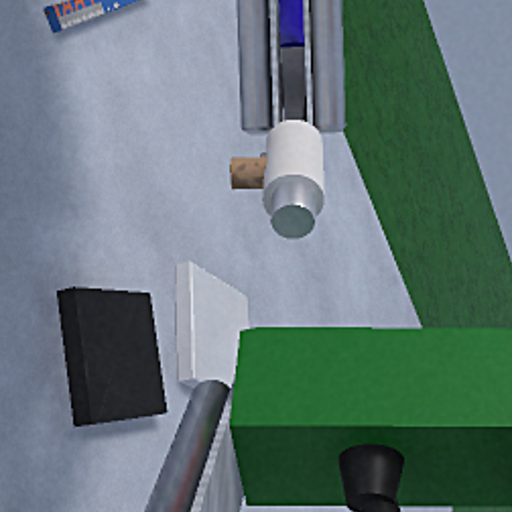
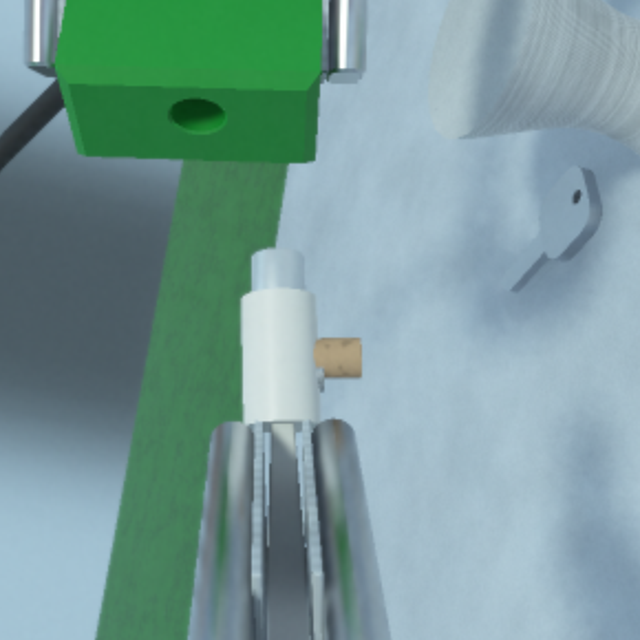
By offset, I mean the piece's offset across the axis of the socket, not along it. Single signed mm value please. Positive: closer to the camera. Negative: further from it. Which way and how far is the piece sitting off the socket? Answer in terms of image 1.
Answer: 0.9

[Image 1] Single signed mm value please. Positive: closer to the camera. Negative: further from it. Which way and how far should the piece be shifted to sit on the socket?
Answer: -0.9

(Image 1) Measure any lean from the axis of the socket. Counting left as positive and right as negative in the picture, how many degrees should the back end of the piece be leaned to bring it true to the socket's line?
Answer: -3°

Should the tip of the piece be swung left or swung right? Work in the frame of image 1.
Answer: It should be swung left.

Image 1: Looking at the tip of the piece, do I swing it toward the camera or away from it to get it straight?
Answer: Away

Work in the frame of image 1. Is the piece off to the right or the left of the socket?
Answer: It's off to the left.

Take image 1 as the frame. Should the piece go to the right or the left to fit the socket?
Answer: It should go to the right.
